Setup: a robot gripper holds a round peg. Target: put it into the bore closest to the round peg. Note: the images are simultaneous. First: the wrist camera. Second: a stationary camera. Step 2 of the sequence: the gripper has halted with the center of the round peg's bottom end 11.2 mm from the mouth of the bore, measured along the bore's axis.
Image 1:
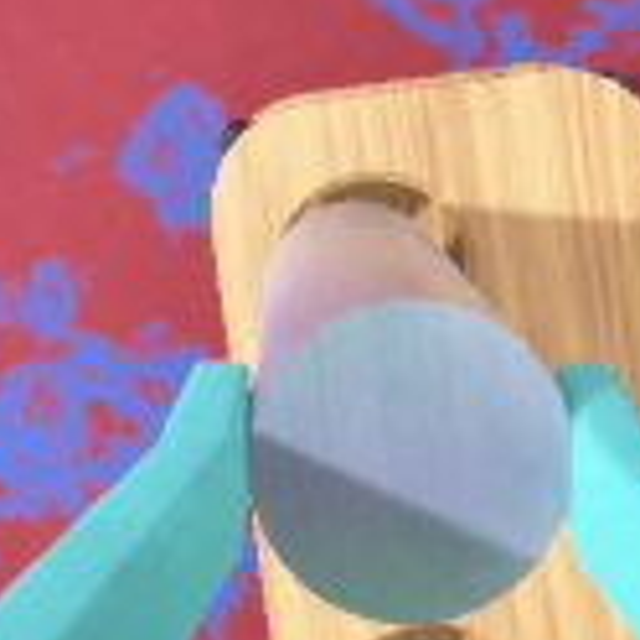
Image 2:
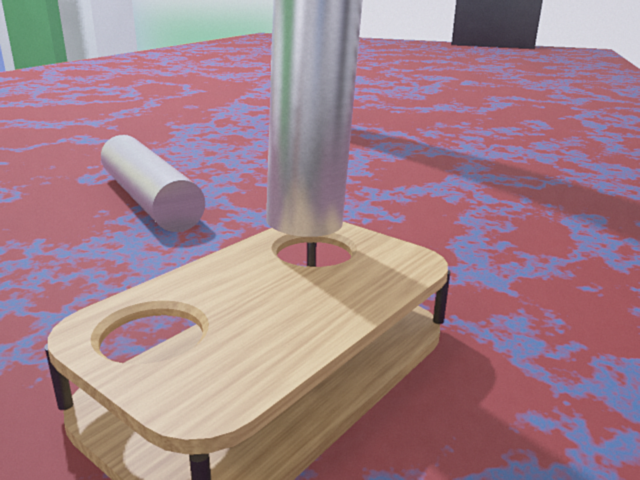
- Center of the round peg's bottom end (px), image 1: (355, 295)
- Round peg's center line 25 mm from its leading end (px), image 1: (362, 317)

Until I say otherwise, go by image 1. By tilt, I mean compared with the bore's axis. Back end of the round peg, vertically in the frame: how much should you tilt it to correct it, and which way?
2.7°, down
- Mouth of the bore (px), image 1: (376, 272)
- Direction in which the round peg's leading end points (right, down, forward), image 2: [-0.07, 0.92, 0.40]
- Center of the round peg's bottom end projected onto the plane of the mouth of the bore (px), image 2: (304, 245)
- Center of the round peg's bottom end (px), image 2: (304, 221)
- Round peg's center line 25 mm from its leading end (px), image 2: (308, 163)
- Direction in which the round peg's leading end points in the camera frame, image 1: [-0.04, -0.07, 1.00]

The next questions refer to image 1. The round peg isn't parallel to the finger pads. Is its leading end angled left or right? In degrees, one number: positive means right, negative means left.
-2.2

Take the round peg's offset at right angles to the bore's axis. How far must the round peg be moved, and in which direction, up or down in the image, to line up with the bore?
2.0 mm up
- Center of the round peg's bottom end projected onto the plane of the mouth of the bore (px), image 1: (354, 283)
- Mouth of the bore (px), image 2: (314, 247)
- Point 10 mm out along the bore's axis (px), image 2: (314, 225)

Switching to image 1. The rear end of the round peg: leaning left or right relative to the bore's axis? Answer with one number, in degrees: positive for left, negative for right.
-1.2

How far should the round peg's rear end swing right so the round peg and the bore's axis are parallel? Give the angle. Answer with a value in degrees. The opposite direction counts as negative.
-1.2
